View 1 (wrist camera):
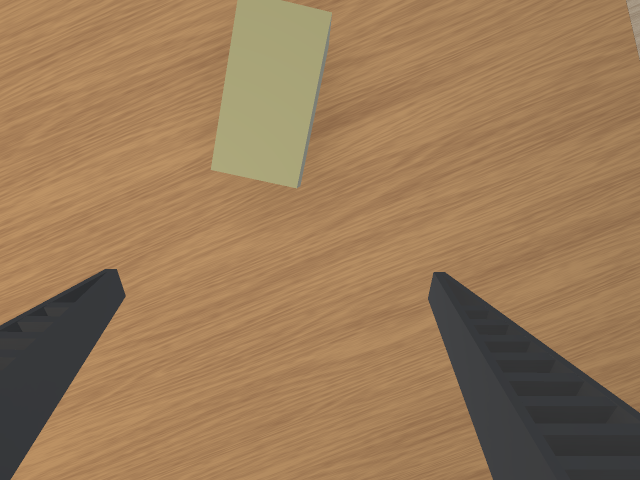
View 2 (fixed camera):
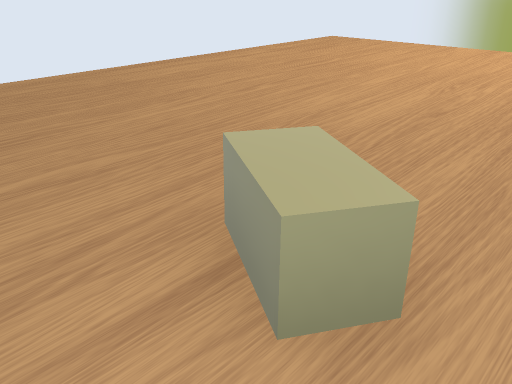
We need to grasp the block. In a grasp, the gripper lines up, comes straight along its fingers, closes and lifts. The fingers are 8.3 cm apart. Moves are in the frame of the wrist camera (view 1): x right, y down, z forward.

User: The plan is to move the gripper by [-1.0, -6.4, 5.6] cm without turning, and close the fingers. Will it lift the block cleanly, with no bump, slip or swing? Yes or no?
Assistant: No
